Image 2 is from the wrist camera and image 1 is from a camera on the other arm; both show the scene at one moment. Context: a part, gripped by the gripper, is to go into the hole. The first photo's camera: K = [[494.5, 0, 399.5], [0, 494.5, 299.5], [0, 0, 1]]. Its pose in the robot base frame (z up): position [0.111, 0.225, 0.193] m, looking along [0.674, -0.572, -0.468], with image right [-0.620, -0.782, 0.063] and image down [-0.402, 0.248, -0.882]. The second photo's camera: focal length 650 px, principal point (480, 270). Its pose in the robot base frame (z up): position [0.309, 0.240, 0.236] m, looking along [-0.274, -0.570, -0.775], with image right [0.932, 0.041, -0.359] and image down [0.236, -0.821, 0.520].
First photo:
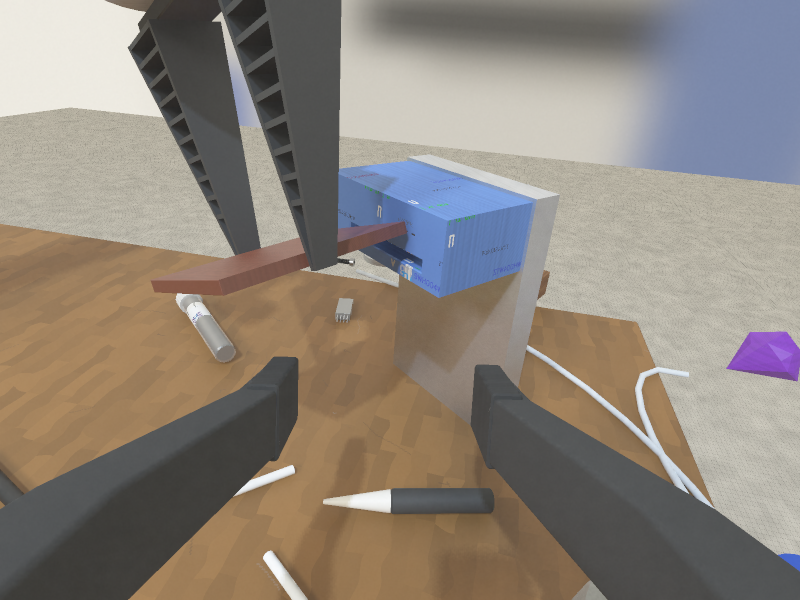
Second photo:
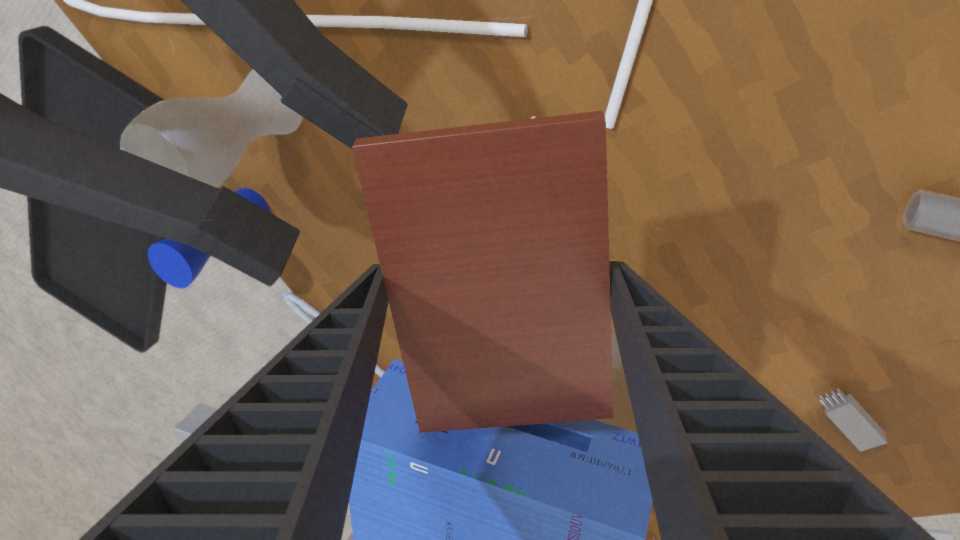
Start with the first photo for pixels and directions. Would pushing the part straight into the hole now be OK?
Not yet. Swing the part's back end 4 degrees up in the image and 9 degrees farther from the camera, pivoting on its tip. Turn it 20 degrees clockwise, as seen from its back end. Move the part 7.8 mm down in the image and 3.0 mm closer to the camera. Then guide it straight in.
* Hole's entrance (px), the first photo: (382, 245)
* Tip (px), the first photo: (362, 231)
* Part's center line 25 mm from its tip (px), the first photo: (318, 245)
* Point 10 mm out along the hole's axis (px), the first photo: (363, 249)
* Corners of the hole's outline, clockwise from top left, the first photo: (349, 221), (421, 260), (420, 272), (349, 232)
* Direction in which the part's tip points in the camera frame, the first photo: [0.66, -0.31, 0.68]
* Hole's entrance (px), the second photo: (499, 415)
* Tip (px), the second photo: (515, 419)
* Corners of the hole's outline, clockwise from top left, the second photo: (420, 383), (591, 436), (587, 450), (412, 395)
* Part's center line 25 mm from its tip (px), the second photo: (505, 346)
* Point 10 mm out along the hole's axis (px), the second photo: (501, 390)
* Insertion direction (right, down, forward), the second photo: [-0.04, 0.82, 0.57]
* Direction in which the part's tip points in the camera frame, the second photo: [0.12, 0.85, 0.51]
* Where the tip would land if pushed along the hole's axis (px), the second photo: (513, 436)
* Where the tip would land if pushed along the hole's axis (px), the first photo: (375, 228)

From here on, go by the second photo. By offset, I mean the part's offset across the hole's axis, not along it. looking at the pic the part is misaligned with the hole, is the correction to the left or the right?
to the left

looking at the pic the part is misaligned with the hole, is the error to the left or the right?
to the right
